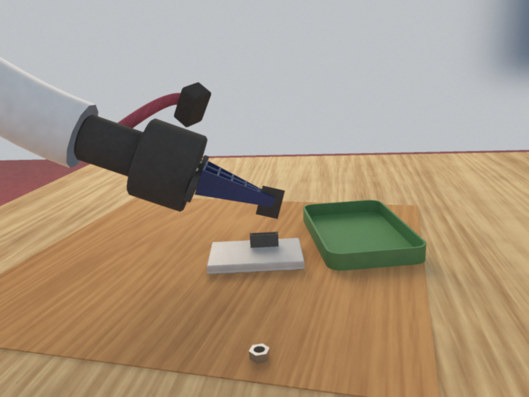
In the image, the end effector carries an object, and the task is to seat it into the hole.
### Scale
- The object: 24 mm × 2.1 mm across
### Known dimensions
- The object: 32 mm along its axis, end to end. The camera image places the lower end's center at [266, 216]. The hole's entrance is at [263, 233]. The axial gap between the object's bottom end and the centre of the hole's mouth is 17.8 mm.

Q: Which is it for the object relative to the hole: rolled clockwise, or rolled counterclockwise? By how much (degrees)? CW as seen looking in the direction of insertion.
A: 0.0°
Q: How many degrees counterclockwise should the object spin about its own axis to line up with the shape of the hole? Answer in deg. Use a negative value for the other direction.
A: 0.0
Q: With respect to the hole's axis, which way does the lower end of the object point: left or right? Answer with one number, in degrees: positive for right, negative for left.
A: -16.2
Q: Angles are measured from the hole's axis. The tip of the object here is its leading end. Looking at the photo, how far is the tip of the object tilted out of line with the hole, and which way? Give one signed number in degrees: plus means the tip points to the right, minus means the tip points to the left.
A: -16.2°
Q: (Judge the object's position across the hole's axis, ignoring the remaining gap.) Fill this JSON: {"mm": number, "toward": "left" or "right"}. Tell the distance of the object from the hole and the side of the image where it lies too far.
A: {"mm": 3.9, "toward": "right"}
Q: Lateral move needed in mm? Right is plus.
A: -3.9 mm
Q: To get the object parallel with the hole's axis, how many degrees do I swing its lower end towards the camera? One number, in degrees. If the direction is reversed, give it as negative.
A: -0.2
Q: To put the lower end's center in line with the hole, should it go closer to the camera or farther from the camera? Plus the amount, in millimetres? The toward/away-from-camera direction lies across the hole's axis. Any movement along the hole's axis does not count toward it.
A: Can't tell exactly from this view: somewhere between 14.0 mm closer and 1.0 mm closer. A closer look or another angle would help.
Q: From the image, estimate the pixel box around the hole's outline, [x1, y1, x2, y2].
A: [252, 232, 275, 234]
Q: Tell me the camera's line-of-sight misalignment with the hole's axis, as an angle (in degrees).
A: 69.2°
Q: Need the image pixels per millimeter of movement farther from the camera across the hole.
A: 0.3
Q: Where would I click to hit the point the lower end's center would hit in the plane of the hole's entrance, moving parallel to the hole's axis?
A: [267, 232]
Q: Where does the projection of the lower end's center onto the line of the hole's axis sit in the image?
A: [263, 217]
